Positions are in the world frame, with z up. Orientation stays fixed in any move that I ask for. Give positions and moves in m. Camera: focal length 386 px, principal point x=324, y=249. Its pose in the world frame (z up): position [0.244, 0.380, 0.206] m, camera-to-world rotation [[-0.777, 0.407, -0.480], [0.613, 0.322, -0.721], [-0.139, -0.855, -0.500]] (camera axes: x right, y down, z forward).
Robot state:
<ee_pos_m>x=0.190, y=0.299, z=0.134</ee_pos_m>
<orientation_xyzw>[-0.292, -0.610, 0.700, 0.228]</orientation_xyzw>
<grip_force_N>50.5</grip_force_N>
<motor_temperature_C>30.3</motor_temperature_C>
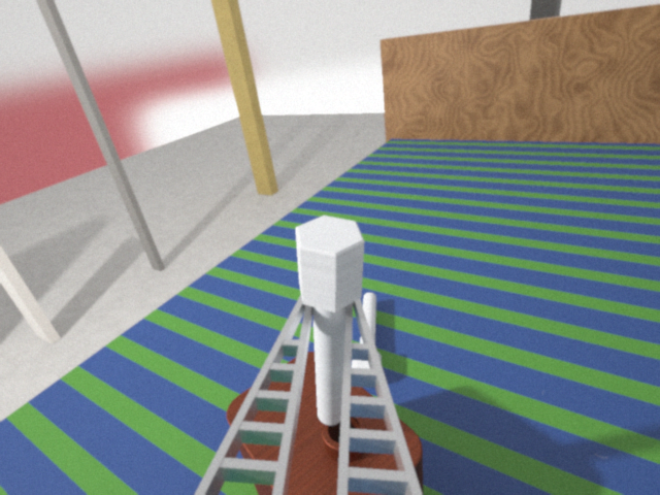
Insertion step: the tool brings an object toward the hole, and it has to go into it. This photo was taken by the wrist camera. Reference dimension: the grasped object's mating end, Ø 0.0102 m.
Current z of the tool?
0.134 m
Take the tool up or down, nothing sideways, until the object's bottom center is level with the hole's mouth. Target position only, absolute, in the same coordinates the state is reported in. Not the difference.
x=0.190, y=0.299, z=0.127
